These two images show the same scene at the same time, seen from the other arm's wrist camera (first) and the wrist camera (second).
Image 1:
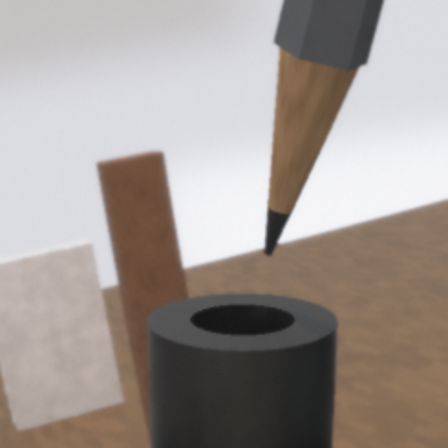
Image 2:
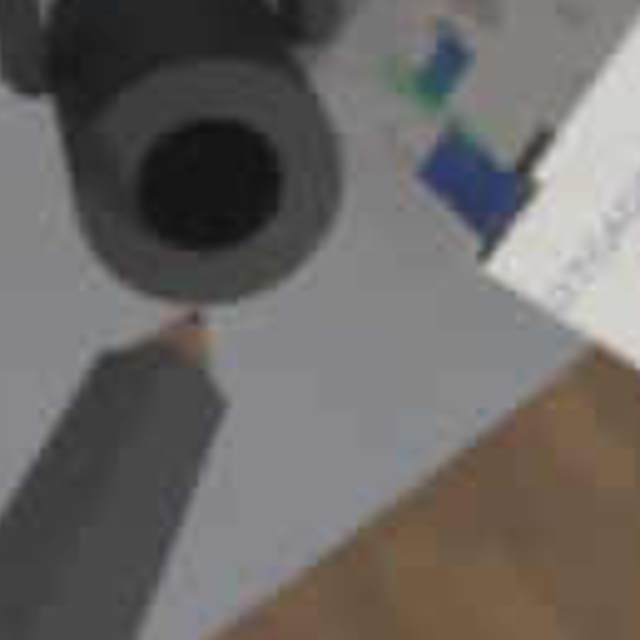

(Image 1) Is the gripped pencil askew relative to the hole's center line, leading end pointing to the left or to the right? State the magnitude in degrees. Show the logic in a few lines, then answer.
Leading end at (267, 253)
20 mm back along its center line: (310, 90)
If it were straight, that would be at (268, 78)
The difference has a component of 40.3 px to the right
At about 9.16 px/mm, that's 40.3 / 9.16 = 4.4 mm
Its back end leans asin(4.4 / 20) = 13° that way, so its leading end points to the left
Final answer: 13° left

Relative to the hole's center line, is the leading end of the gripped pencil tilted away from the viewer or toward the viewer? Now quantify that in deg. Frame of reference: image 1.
15° away

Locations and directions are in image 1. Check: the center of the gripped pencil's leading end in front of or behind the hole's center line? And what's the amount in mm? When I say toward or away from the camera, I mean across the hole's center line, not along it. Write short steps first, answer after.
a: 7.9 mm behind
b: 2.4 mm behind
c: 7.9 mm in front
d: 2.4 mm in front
Image 1: leading end at (267, 253), hole at (242, 319)
Image 2: leading end at (195, 316), hole at (209, 185)
Let g be the gap along the axis, d the offset away from image 1's camera, and s the offset to the right in image 1
s ≈ 2.7 mm
In image 1 it looks 7.5 mm out along the axis: 0.95 g + 0.3 d = 7.5
In image 2 it looks 8.9 mm out along the axis: 0.44 g + 0.88 d - 0.16 s = 8.9
Solving: g = 5.4 mm, d = 7.9 mm
Final answer: a
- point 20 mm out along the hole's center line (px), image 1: (243, 132)
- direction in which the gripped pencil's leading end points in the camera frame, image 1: [-0.20, 0.90, 0.39]
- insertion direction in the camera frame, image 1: [0.00, 0.99, 0.14]
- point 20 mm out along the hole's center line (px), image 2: (251, 308)
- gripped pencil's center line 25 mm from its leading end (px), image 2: (148, 415)
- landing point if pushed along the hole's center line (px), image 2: (186, 283)
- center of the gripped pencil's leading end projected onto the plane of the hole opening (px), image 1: (267, 299)

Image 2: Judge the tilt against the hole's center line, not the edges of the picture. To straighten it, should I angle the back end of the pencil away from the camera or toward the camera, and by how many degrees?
Away from the camera, 17 degrees

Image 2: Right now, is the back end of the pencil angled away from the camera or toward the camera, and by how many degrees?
Toward the camera, 17 degrees
